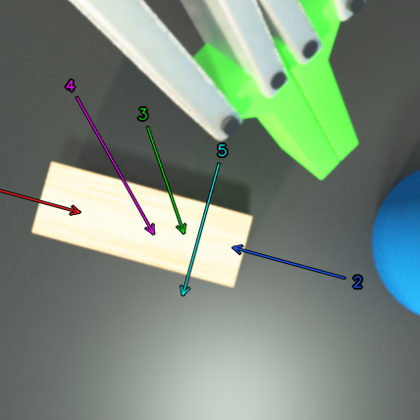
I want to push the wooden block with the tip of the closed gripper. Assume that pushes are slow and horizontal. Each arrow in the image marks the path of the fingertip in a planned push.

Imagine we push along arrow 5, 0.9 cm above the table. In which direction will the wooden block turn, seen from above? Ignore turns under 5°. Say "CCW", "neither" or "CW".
CW

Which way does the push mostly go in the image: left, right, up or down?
down

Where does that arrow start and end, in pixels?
From (218, 163) to (182, 294)
